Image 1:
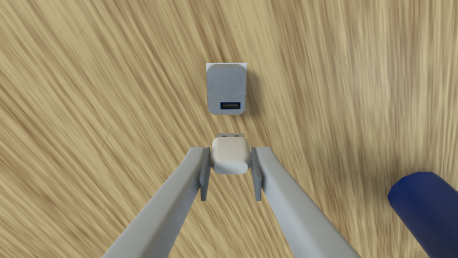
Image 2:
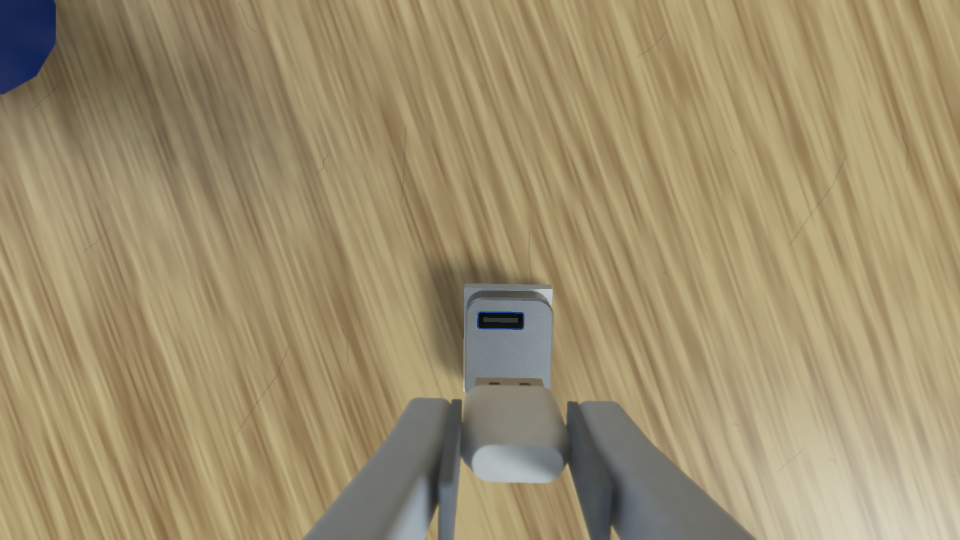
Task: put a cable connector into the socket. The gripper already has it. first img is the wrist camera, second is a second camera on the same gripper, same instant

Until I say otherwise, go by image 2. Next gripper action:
It's lined up and straight, so slide it straight in.
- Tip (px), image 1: (230, 137)
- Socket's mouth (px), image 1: (230, 105)
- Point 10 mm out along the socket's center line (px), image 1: (230, 108)
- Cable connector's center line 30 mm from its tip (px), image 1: (230, 159)
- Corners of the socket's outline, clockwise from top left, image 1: (220, 102), (240, 102), (240, 108), (220, 108)
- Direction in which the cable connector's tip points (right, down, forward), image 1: [0.01, -0.37, 0.93]
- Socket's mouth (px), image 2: (500, 320)
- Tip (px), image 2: (508, 388)
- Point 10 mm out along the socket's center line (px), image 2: (501, 326)
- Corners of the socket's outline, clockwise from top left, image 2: (478, 312), (523, 313), (522, 328), (478, 327)
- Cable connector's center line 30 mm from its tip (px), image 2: (514, 441)
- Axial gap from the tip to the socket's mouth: 0.075 m
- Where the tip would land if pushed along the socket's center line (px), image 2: (500, 320)
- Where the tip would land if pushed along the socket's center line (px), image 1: (230, 105)
